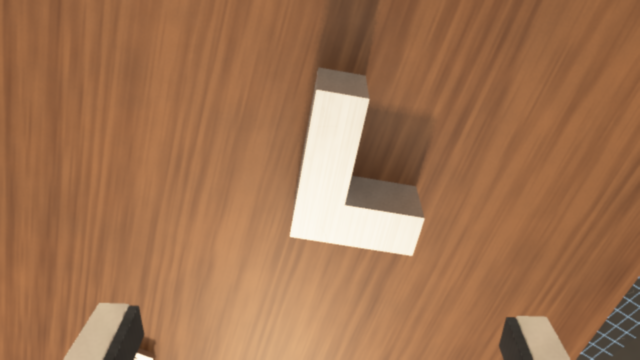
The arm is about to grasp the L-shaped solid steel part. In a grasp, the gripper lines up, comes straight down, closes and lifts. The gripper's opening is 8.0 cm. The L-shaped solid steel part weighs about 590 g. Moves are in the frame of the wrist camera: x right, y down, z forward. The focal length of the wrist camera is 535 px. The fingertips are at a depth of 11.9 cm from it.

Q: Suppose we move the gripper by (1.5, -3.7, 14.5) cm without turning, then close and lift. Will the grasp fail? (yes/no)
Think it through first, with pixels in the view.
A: Open fingertips: (269, 167) and (431, 172)
Their height above the table: 0.8 cm
Way in: clear.
The fingers overlap it by 2.2 cm from their tips.
Width at the pads: 2.2 cm
Once gripped, the pads press on it head-on.
Weight: about 590 g
Center of mass: (344, 177), 1.0 cm horizontally from the middle of where it's gripped
The pads can hold that.
Answer: no

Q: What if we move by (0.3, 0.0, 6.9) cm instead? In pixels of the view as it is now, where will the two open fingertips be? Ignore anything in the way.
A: (216, 268) and (443, 275)

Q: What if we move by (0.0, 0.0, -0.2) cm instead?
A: (138, 322) and (505, 333)
